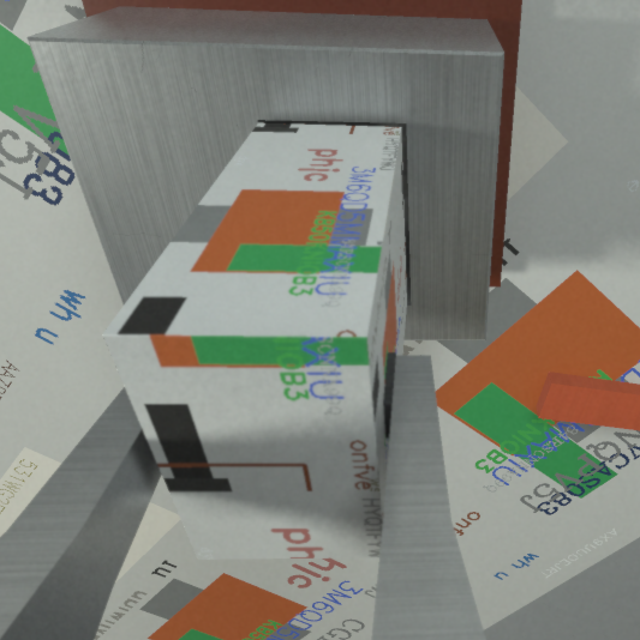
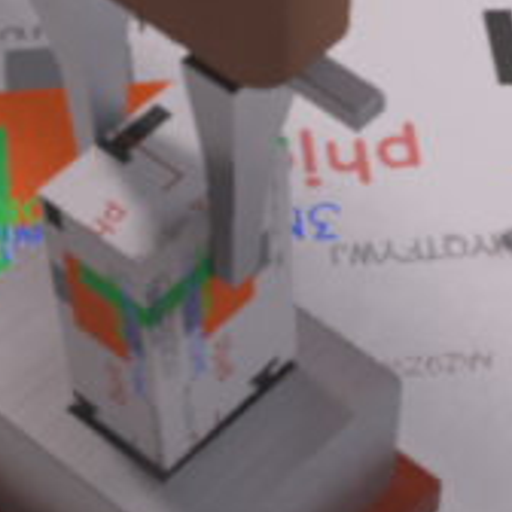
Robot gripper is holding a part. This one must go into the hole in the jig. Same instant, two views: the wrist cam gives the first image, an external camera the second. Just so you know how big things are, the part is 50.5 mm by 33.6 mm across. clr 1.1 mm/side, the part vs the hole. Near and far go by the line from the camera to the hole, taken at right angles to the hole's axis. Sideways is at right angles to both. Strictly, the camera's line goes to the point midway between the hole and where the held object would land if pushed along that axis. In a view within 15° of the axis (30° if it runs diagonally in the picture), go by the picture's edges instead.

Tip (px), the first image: (340, 222)
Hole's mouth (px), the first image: (342, 222)
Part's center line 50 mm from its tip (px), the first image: (307, 335)
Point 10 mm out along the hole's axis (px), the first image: (337, 238)
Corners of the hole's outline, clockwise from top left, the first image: (257, 119), (406, 123), (411, 305), (288, 305)
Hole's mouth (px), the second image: (182, 387)
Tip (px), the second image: (186, 377)
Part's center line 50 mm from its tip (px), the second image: (173, 256)
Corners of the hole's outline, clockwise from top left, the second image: (65, 409), (201, 295), (298, 365), (162, 484)
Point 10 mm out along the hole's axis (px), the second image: (181, 364)
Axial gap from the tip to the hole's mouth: 3 mm
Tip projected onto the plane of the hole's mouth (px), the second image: (186, 384)
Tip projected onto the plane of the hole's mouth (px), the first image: (341, 217)
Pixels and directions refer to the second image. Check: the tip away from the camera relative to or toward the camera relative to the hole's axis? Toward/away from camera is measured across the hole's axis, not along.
Away
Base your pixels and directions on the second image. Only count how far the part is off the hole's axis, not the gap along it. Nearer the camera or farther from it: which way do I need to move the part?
Nearer the camera.
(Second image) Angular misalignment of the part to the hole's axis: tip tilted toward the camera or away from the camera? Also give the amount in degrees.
Away, 1 degree
